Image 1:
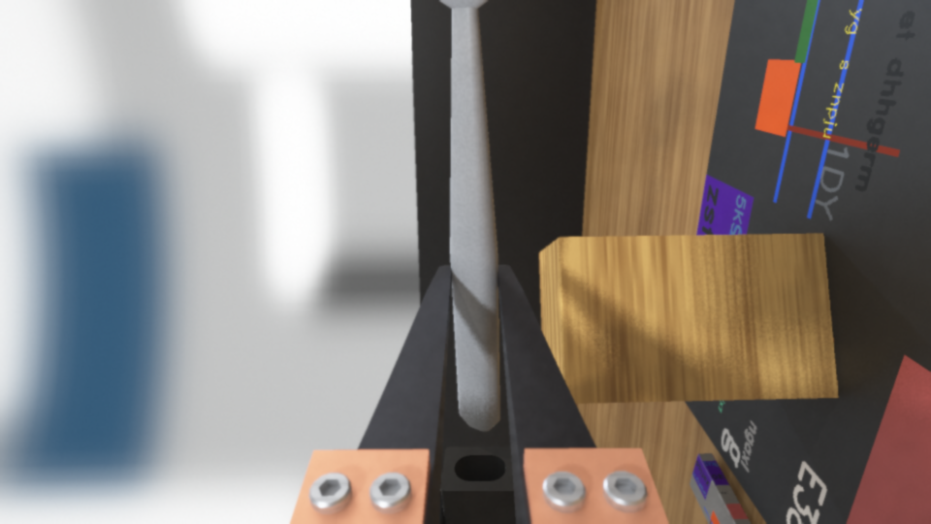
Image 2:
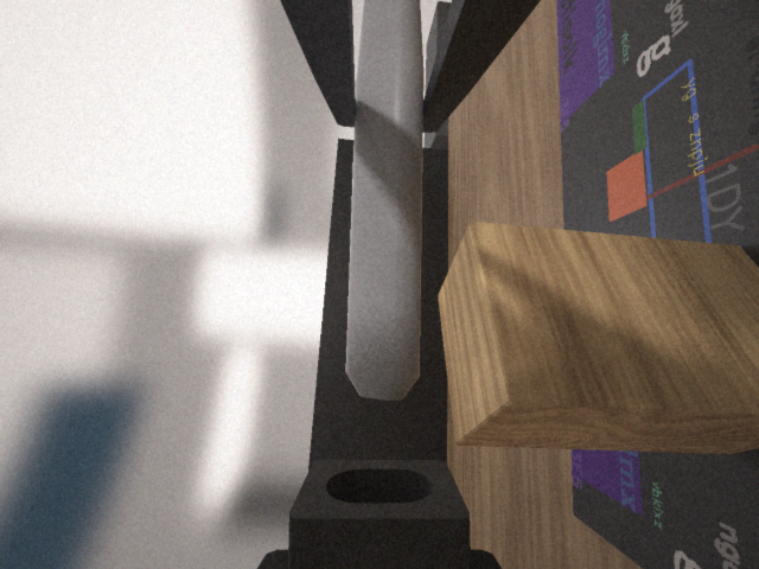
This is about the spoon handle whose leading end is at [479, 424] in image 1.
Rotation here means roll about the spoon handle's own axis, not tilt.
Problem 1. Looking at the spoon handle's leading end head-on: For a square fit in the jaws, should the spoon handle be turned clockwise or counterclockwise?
clockwise
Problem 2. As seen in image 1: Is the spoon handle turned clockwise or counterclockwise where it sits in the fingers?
clockwise
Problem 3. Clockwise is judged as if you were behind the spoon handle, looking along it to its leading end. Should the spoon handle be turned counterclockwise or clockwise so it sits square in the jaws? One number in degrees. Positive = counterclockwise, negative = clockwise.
30.8
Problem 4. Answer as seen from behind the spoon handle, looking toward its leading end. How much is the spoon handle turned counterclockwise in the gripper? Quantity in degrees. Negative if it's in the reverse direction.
-30.8
